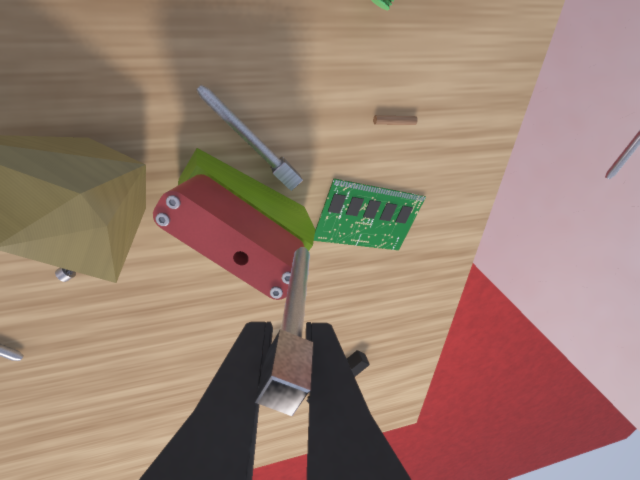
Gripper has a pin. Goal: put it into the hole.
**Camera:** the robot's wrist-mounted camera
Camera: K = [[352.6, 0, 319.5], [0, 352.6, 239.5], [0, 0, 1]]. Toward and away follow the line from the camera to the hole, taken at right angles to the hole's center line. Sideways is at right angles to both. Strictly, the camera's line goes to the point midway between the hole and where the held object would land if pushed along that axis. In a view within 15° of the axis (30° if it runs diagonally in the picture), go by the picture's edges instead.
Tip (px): [302, 250]
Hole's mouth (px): [240, 258]
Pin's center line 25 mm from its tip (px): [298, 282]
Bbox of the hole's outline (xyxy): [233, 251, 248, 265]
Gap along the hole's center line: 0.0042 m
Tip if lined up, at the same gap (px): [238, 262]
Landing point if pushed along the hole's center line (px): [303, 247]

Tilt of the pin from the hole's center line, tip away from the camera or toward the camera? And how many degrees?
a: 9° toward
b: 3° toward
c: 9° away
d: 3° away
b

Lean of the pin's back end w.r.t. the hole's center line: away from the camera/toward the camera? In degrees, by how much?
Away, 3°

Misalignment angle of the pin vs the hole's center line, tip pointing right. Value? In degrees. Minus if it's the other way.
-2

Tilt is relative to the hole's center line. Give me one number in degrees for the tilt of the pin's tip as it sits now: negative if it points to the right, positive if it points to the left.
+2°

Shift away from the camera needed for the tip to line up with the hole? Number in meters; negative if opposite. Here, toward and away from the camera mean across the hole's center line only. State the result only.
+0.0167

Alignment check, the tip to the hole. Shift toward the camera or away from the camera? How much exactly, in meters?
Away, 0.0167 m

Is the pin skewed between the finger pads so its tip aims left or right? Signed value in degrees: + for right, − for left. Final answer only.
0
